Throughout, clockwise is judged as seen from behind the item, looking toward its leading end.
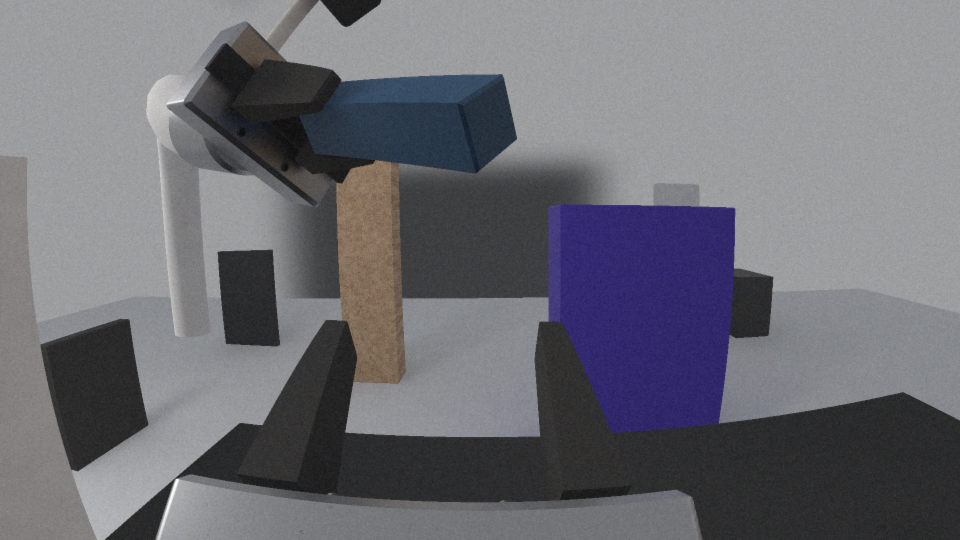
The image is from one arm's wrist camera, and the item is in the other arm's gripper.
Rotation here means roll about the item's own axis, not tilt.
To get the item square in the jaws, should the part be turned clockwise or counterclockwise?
clockwise
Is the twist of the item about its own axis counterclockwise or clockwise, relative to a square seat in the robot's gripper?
counterclockwise
